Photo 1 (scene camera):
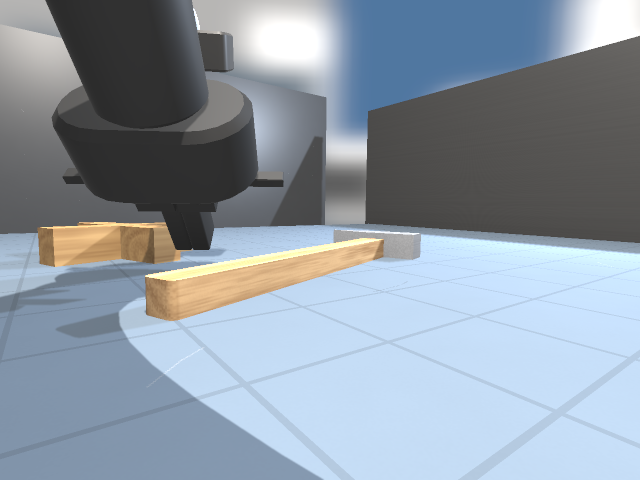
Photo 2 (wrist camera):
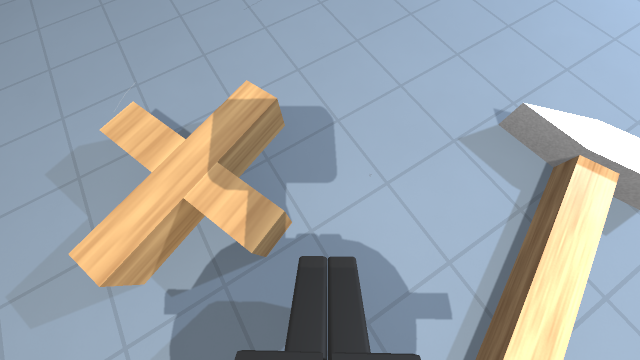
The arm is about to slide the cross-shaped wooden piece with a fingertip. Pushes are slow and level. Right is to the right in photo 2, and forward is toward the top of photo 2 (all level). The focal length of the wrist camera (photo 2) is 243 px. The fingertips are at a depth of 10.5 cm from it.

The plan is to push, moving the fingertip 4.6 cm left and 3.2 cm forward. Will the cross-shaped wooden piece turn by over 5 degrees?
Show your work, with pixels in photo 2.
The push goes from [327, 275] to [232, 203].
In photo 2, it goes mostly left.
The center of mass is at [197, 177]. Projected to the push's height, it's at [191, 172].
The push's line passes through the center of mass.
Pushing left, through the center of mass, slides it with almost no turn.
Answer: No.

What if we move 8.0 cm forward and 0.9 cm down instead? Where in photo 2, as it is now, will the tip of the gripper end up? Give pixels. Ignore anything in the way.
[325, 128]
